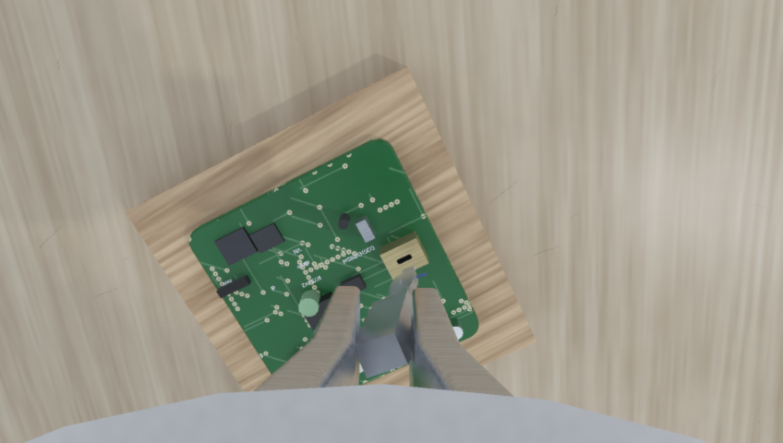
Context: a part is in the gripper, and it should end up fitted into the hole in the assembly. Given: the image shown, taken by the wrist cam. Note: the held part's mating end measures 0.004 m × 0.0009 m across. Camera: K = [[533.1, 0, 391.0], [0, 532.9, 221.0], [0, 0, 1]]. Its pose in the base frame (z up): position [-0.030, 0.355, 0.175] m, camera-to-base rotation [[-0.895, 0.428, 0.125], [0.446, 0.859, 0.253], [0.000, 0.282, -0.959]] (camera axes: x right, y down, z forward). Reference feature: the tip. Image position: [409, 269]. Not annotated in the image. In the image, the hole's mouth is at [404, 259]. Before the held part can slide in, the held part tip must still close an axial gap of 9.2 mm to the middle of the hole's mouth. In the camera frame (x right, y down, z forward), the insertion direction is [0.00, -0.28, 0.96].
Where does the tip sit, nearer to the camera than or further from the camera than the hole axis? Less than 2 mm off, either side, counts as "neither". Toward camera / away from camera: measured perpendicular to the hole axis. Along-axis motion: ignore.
neither
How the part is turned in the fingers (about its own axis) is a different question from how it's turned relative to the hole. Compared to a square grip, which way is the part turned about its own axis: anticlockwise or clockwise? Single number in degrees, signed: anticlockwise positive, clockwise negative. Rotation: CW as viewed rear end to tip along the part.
24
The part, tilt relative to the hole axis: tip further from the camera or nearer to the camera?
Further
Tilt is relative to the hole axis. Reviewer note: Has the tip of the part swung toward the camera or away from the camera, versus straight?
The tip has swung 6° away from the camera.
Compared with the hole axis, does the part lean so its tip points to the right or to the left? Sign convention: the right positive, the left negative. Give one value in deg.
7
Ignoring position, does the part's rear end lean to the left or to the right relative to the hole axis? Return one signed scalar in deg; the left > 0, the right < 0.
7
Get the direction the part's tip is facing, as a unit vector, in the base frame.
[-0.06, 0.14, -0.99]
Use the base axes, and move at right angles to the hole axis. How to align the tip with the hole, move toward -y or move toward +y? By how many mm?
0.0 mm
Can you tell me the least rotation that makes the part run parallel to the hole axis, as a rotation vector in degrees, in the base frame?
[-8, -4, 0]
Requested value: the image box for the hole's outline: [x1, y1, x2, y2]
[397, 254, 411, 263]
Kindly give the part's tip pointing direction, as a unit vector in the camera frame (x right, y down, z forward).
[0.12, -0.18, 0.98]
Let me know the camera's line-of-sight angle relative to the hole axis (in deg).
20
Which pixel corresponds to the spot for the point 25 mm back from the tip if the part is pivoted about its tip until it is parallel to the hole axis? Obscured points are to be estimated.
[412, 308]
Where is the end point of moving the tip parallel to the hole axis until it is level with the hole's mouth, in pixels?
[408, 257]
